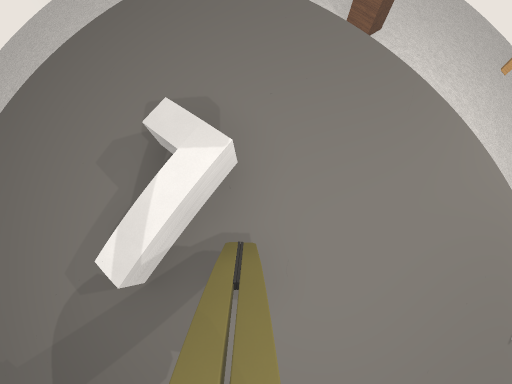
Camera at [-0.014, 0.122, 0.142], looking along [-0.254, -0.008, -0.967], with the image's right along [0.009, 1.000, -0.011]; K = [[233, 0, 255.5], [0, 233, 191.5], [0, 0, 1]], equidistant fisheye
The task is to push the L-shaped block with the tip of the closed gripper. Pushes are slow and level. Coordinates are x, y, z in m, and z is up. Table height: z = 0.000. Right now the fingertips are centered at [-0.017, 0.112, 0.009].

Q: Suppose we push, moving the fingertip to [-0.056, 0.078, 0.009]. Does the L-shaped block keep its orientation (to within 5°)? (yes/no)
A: no

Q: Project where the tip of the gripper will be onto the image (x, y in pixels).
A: [187, 181]

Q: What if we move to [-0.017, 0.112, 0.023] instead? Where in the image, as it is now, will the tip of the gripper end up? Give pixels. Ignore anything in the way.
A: [239, 244]
